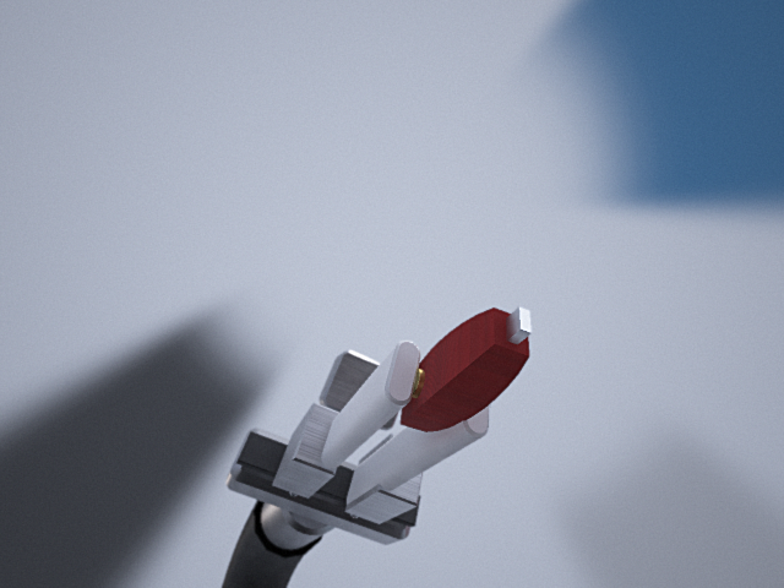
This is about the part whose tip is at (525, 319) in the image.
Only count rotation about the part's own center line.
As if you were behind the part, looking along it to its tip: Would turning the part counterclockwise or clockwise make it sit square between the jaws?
counterclockwise
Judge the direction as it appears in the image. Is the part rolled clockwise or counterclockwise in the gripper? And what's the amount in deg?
6° counterclockwise
